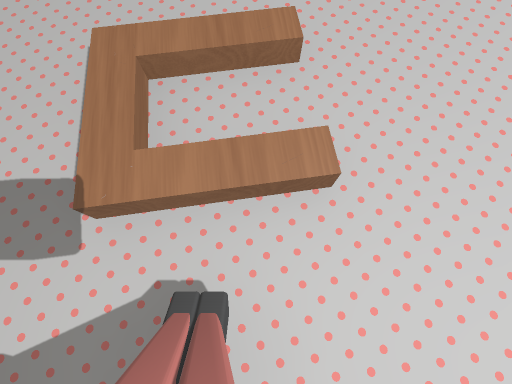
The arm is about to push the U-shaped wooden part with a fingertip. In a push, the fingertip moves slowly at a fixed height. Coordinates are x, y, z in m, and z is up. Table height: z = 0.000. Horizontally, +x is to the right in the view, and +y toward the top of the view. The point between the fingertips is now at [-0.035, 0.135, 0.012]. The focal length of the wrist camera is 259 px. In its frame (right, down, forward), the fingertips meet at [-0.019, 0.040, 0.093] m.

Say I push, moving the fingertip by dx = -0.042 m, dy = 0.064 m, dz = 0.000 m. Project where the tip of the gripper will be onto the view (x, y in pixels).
[118, 146]

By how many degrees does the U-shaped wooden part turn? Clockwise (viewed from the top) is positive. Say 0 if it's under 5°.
18
